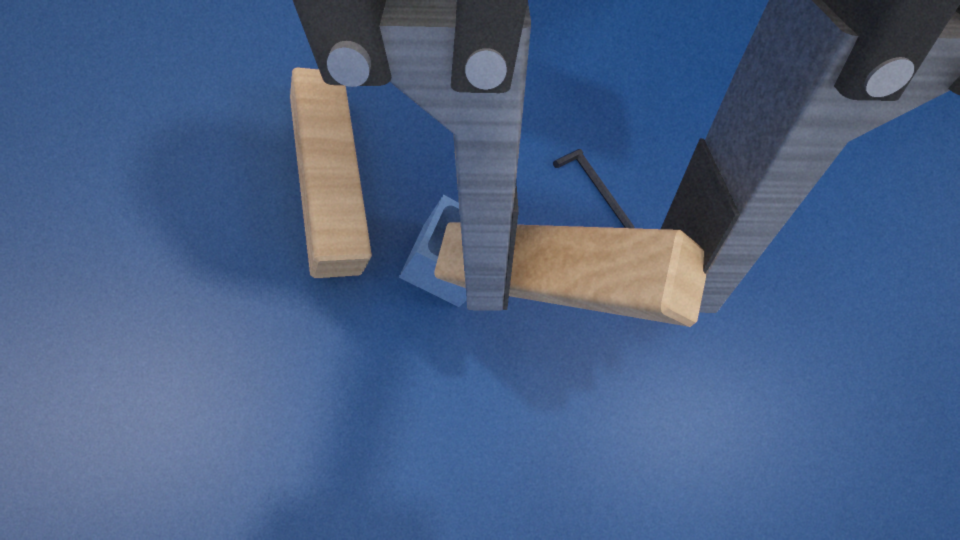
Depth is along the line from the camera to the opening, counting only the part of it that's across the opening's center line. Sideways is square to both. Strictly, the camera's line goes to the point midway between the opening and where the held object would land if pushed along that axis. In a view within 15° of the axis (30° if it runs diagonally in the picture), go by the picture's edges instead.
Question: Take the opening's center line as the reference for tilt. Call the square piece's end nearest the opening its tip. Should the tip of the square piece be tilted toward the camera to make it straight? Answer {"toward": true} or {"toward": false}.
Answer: {"toward": true}

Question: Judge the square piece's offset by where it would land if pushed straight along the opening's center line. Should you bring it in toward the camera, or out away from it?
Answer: Out away from it

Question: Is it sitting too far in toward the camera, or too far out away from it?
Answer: Too far in toward the camera

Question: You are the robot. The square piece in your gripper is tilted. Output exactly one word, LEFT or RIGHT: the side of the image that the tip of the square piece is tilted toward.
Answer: LEFT

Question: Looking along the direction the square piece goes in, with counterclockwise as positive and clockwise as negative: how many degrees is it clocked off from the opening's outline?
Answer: 17°
